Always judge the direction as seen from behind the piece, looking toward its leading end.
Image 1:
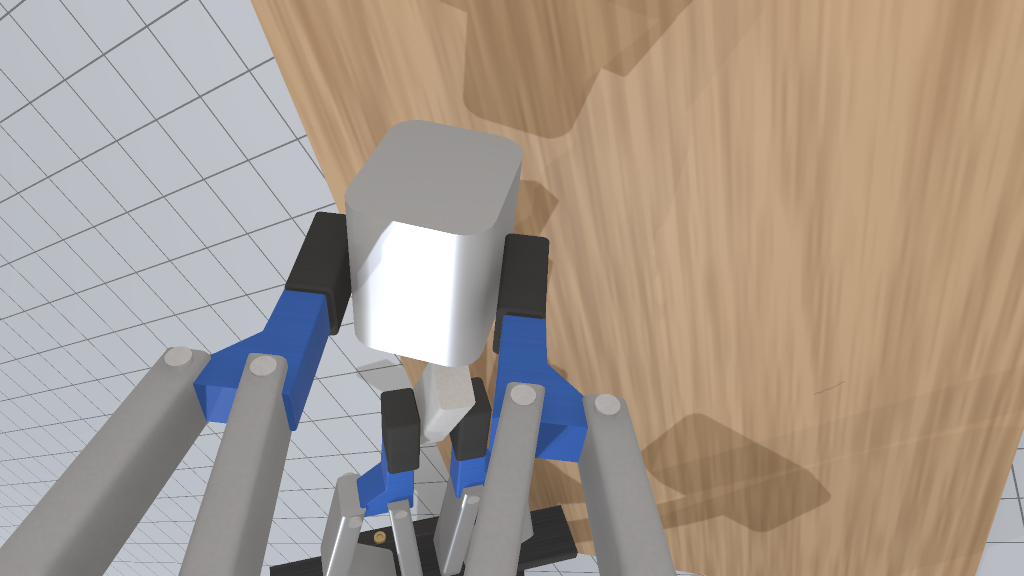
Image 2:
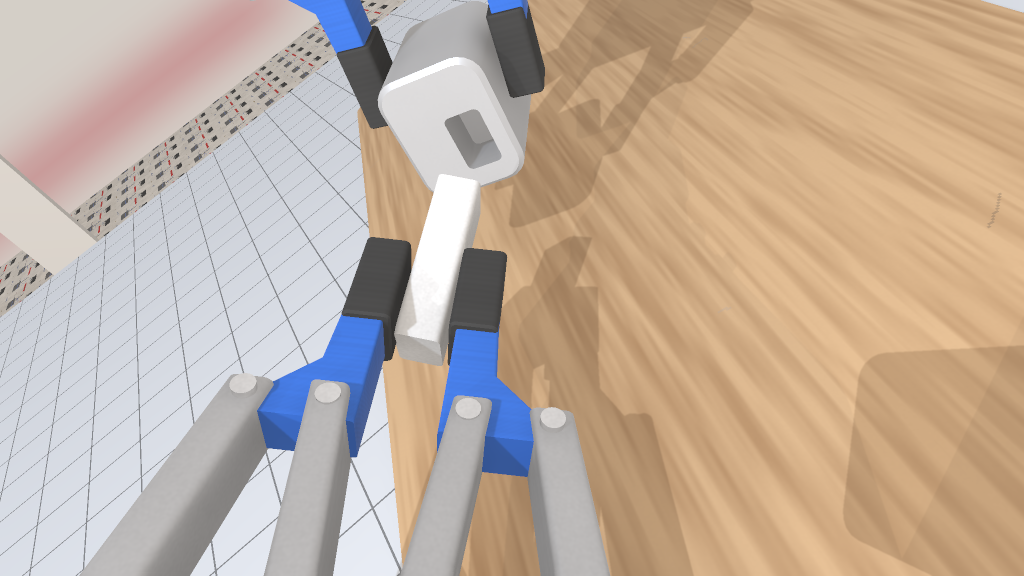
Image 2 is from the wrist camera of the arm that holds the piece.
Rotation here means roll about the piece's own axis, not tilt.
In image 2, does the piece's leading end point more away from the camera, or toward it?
Away
